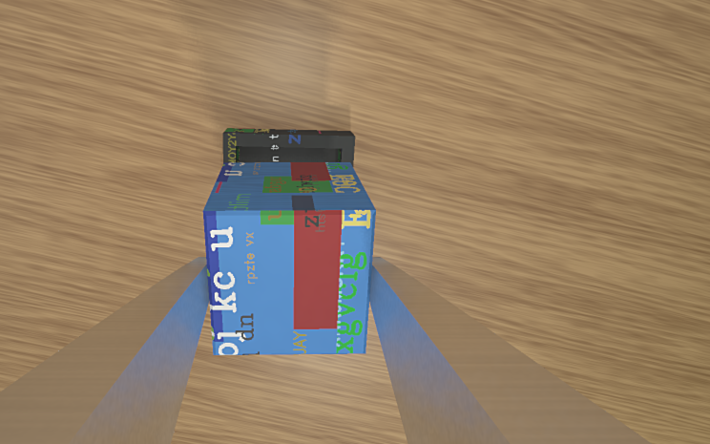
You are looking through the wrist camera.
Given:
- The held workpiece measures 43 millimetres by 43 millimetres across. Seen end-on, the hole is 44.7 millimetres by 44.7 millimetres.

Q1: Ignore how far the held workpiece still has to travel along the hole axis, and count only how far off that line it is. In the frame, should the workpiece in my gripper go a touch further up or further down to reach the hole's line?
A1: down

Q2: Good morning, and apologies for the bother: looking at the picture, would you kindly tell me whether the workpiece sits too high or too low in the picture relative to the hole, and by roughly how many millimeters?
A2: Too high, by 2.4 mm

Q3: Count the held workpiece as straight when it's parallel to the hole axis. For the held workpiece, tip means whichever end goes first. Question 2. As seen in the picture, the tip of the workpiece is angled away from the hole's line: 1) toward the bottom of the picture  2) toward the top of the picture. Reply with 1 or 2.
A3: 2

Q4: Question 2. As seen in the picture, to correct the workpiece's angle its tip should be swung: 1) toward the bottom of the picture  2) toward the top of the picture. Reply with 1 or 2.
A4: 1

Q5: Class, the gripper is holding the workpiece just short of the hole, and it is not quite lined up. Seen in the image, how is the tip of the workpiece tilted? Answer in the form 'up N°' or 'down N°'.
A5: up 3°
